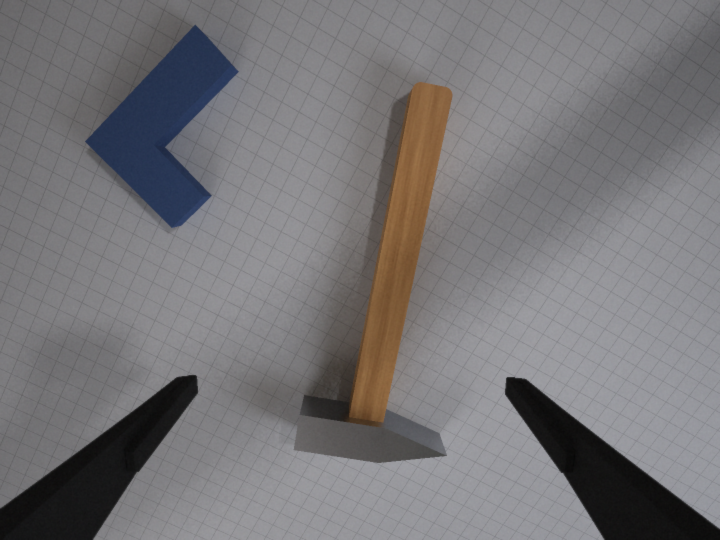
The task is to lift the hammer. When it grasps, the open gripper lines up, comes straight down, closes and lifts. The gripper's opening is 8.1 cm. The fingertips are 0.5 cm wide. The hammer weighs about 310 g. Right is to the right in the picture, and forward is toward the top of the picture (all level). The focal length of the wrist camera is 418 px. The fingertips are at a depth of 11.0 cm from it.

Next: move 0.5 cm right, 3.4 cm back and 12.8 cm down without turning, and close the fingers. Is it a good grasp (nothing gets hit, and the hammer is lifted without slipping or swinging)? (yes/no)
yes

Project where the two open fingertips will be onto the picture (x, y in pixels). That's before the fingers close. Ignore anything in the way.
(291, 334) and (431, 335)

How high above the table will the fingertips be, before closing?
0.7 cm

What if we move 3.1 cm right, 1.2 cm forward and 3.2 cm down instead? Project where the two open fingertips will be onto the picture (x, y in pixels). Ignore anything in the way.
(324, 304) and (565, 306)

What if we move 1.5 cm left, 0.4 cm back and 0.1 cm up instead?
(139, 400) and (448, 401)
